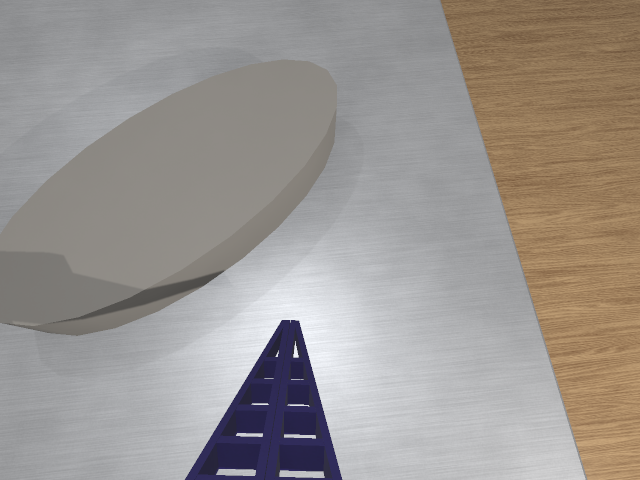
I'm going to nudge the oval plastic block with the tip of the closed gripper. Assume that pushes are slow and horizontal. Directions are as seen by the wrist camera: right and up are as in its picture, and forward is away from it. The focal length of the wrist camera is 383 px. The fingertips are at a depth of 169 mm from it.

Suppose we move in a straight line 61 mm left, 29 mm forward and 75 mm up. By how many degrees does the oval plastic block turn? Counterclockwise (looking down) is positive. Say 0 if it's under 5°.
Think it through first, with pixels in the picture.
The push goes from (290, 326) to (175, 169).
In the picture, it goes mostly up.
The center of mass is at (186, 189). Projected to the push's height, it's at (180, 179).
The push's line passes through the center of mass.
Pushing up, through the center of mass, slides it with almost no turn.
Answer: 0
